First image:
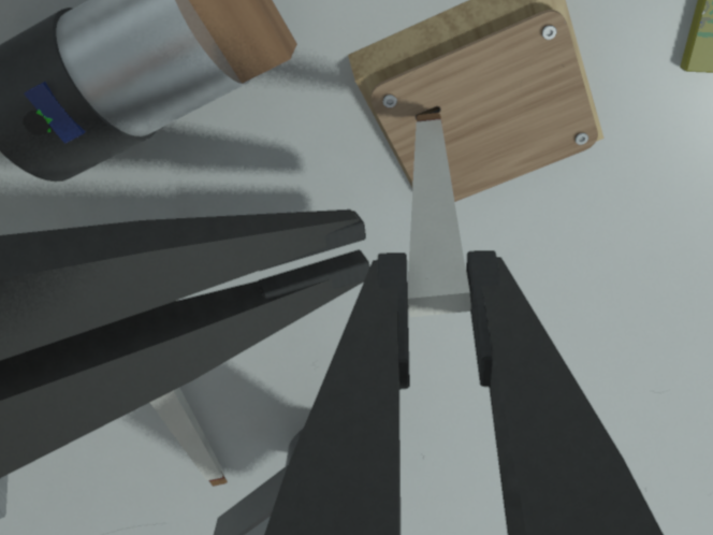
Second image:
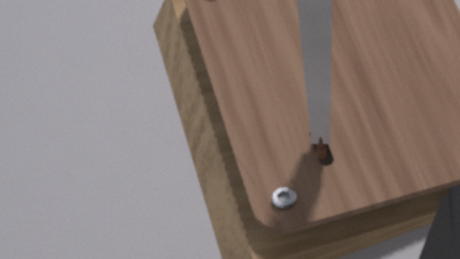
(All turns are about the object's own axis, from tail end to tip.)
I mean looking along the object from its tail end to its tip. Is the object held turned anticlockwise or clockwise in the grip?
Anticlockwise
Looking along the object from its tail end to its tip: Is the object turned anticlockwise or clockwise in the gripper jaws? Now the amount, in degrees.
Anticlockwise, 6°
